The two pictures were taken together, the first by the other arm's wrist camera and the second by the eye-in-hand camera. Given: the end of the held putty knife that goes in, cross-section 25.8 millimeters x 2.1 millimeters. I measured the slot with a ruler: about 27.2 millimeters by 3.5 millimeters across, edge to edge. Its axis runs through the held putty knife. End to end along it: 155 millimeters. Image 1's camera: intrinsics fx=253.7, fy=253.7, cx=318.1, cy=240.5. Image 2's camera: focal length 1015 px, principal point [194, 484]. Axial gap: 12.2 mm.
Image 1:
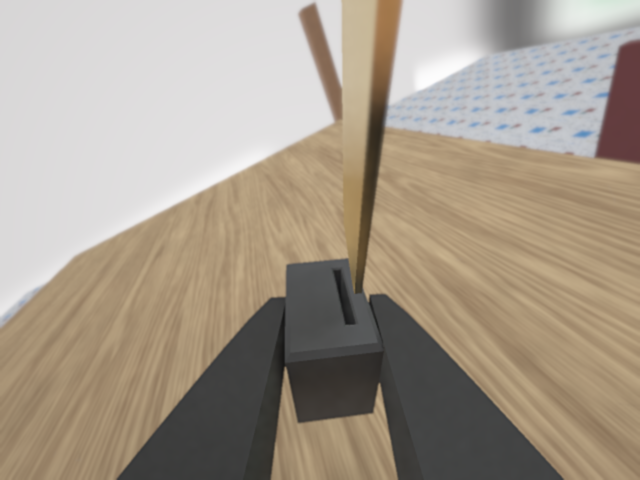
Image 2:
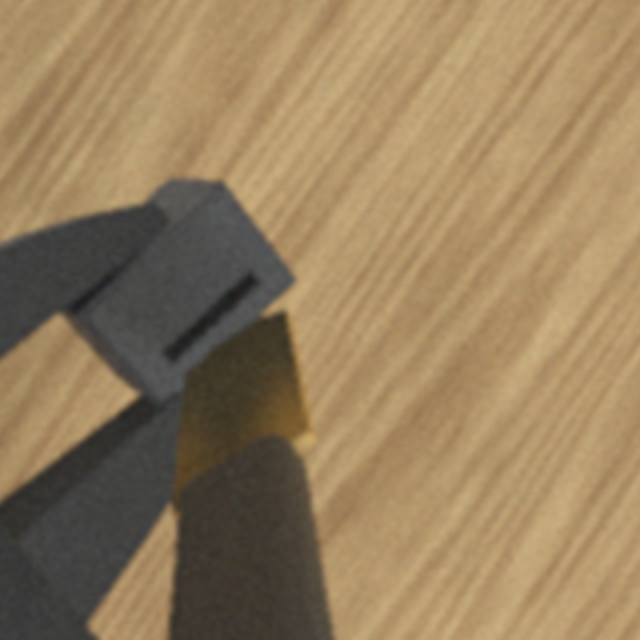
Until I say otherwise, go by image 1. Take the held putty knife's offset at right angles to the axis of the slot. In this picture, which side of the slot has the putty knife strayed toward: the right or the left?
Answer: It has strayed toward the right.

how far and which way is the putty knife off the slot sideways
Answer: 3 mm right

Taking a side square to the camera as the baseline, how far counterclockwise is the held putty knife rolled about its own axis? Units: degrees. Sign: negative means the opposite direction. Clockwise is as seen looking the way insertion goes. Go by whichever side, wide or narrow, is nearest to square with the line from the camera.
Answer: 9.9

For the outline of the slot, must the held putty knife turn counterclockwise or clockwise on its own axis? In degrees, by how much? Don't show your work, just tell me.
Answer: Counterclockwise, 3.5°

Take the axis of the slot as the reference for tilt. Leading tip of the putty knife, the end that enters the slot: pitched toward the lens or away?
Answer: Away

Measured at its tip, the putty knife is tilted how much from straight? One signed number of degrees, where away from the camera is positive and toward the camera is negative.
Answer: +21.8°

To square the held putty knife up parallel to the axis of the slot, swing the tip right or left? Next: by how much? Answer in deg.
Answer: Left, 0.5°

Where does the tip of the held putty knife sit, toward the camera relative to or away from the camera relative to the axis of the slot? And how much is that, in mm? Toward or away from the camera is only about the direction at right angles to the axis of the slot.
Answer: 0 mm
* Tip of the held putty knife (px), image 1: [351, 266]
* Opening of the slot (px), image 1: [343, 292]
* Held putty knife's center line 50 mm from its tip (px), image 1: [356, 130]
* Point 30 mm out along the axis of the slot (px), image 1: [344, 221]
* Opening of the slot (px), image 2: [212, 317]
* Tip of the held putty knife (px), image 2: [237, 334]
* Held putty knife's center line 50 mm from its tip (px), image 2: [240, 425]
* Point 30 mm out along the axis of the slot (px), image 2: [261, 337]
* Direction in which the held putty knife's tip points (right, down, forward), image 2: [0.03, -0.45, 0.89]
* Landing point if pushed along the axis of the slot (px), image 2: [218, 326]
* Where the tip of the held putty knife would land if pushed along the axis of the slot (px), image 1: [350, 292]
